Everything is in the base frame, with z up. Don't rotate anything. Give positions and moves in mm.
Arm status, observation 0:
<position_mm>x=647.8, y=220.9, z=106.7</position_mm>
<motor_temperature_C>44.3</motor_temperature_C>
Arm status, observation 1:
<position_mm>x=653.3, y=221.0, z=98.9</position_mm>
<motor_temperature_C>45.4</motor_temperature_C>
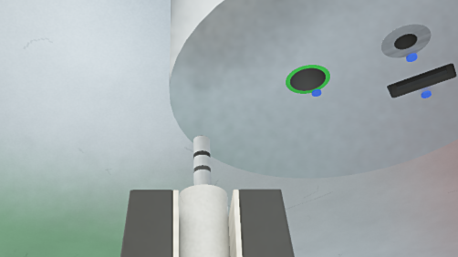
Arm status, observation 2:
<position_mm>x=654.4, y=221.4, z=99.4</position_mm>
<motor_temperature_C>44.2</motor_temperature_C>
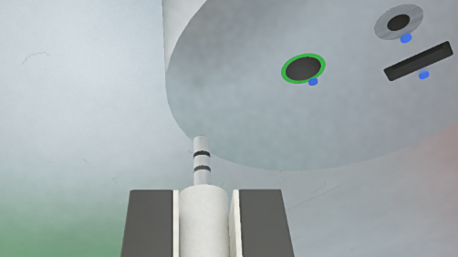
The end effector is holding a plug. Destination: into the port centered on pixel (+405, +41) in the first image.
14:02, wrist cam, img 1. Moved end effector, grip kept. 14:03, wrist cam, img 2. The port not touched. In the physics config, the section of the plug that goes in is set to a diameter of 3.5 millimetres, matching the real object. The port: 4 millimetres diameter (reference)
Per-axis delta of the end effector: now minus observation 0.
x=6.6, y=0.5, z=-7.3
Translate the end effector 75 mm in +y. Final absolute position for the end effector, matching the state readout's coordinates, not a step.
x=654.4, y=296.4, z=99.4
